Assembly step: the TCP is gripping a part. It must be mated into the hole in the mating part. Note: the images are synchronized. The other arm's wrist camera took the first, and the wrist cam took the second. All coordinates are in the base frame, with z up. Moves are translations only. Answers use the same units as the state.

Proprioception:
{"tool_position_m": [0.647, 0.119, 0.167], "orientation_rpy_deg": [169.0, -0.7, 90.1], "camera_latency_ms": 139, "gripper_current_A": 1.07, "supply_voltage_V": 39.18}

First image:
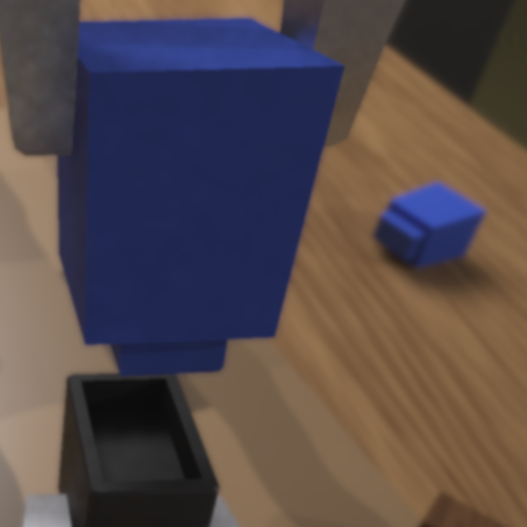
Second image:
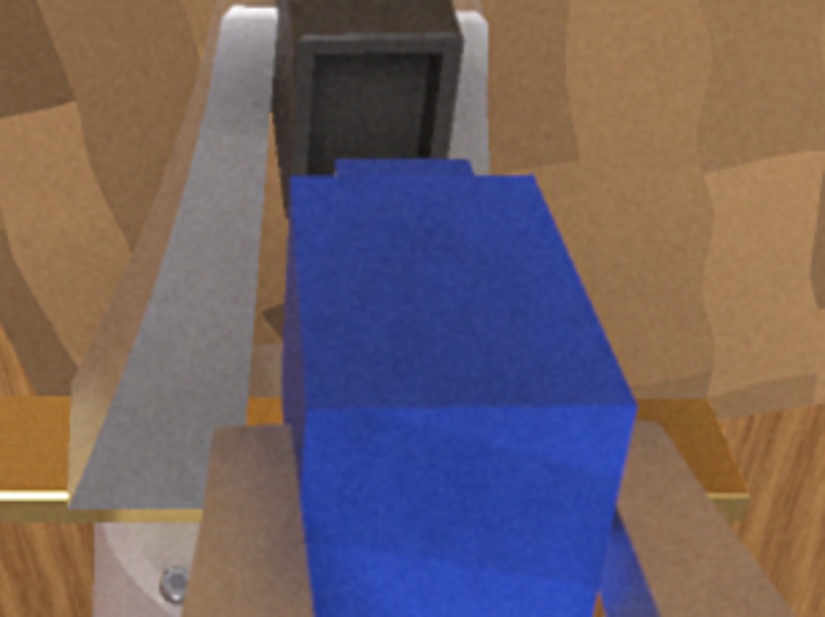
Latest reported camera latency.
139 ms
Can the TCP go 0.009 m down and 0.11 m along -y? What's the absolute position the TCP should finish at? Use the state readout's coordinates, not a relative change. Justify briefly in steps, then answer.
Now at [0.647, 0.119, 0.167]
Move by [0.000, -0.110, -0.009]
x: 0.647 + 0.000 = 0.647
y: 0.119 - 0.110 = 0.009
z: 0.167 - 0.009 = 0.158
Answer: [0.647, 0.009, 0.158]
